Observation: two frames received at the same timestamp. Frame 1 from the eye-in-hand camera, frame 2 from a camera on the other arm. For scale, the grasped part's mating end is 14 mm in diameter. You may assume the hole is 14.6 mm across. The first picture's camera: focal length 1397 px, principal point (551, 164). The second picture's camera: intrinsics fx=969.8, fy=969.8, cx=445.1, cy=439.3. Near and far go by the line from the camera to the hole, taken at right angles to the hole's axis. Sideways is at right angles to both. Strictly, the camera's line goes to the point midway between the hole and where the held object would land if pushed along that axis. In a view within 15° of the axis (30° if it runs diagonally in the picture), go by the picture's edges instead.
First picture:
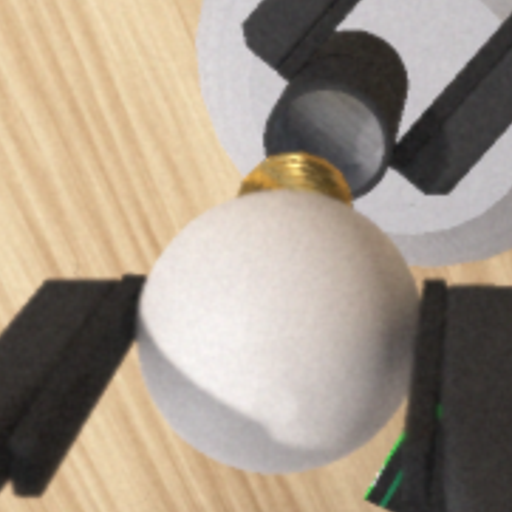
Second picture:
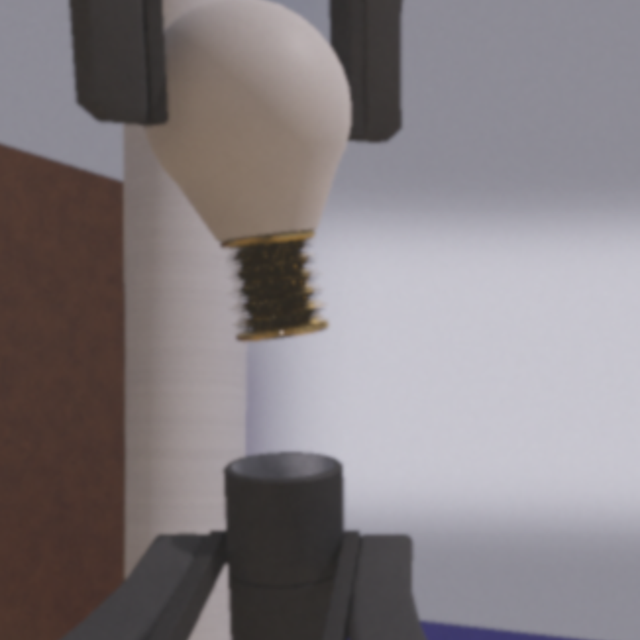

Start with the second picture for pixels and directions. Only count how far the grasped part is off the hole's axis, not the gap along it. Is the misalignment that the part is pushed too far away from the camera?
Yes
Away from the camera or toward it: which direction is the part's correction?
Toward the camera.
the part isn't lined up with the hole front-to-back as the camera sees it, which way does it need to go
forward, toward the camera
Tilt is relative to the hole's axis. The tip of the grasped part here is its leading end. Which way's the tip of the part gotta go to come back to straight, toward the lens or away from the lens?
Away
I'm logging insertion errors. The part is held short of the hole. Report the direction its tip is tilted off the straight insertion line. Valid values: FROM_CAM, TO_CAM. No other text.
TO_CAM
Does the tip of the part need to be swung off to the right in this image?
No.
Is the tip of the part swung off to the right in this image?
Yes.
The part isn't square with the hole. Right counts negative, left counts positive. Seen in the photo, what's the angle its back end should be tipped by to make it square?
-7.4°
